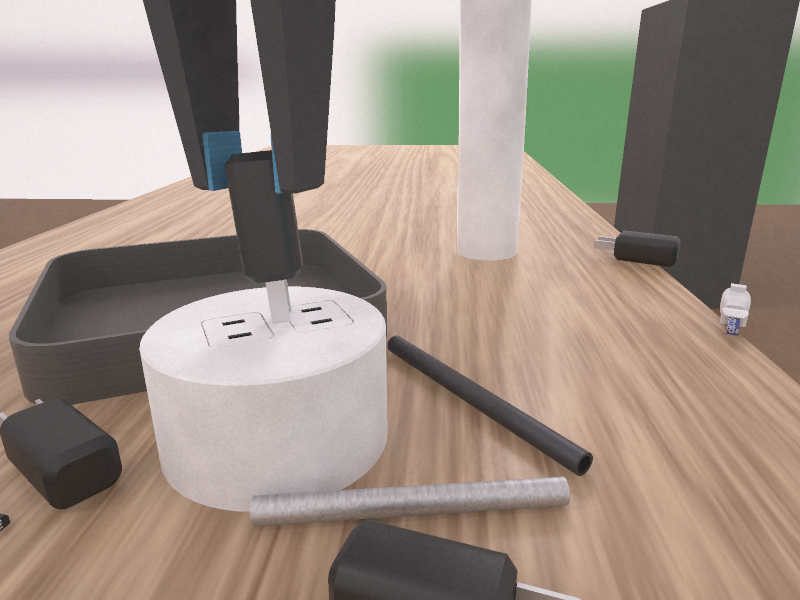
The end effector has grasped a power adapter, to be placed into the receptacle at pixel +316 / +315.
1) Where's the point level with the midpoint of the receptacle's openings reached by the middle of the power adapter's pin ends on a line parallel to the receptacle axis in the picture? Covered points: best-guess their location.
(282,320)
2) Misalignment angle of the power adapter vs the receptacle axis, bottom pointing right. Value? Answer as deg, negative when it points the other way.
4
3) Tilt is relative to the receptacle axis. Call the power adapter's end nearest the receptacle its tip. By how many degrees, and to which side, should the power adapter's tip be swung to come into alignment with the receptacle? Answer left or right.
4 degrees, left
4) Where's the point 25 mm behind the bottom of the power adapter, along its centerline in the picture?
(271,250)
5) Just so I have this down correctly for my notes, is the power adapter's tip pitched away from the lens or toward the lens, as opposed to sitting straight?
Toward
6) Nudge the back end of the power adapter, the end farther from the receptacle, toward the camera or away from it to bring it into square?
Toward the camera
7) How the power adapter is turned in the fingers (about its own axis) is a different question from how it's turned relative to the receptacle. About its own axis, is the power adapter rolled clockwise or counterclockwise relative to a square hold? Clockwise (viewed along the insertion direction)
counterclockwise
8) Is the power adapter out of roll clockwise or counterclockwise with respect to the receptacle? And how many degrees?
16 degrees clockwise
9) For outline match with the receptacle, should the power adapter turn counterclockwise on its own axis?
yes
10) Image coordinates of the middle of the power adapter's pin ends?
(282,317)
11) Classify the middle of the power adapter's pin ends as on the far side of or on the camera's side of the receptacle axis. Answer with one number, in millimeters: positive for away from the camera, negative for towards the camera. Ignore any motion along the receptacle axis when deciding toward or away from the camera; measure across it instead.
-2.7
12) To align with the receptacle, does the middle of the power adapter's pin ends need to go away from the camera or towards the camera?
away
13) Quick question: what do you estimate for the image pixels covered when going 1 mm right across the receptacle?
2.7
